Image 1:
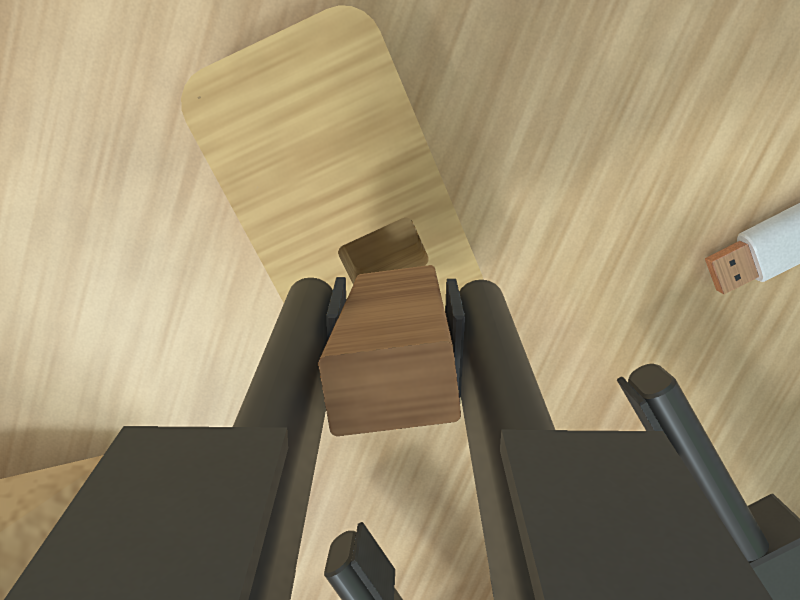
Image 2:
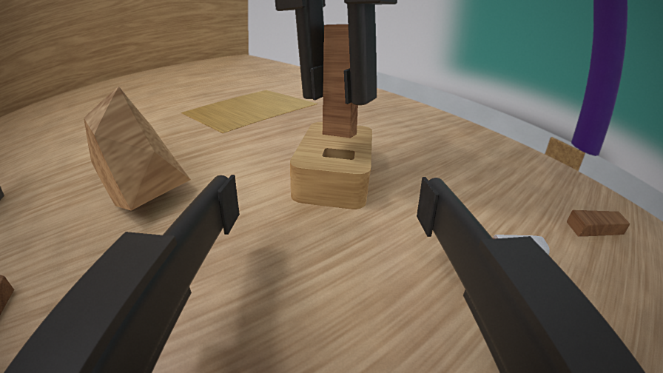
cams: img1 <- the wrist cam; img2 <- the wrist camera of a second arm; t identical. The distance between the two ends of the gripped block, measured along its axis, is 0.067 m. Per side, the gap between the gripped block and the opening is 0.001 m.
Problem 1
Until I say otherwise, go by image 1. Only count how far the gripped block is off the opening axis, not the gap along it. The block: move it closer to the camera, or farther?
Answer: Closer
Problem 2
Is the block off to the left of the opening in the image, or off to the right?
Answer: It's off to the right.
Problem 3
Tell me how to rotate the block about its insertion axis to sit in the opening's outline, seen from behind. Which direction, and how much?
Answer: Counterclockwise, 16 degrees
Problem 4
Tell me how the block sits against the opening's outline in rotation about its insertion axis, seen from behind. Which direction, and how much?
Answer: Clockwise, 16 degrees
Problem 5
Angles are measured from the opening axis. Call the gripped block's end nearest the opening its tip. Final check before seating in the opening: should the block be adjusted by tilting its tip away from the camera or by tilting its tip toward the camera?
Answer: It should be adjusted by tilting its tip 8° toward the camera.
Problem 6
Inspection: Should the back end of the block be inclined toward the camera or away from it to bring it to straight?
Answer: The back end should be inclined 8° away from the camera.
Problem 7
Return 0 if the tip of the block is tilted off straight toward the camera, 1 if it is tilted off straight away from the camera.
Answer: 1
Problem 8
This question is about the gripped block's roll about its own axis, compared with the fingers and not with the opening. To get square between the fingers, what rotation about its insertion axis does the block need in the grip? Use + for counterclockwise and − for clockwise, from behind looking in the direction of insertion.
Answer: -8°
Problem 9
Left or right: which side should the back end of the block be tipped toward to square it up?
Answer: Right
